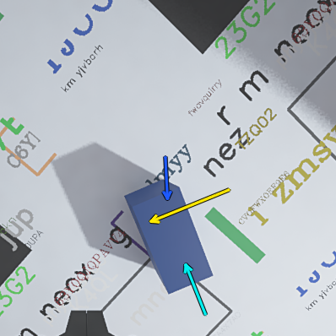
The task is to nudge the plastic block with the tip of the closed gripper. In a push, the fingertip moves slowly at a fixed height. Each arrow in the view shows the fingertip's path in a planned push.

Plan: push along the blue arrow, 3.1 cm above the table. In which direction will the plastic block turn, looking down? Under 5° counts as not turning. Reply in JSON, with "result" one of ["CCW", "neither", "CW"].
{"result": "neither"}
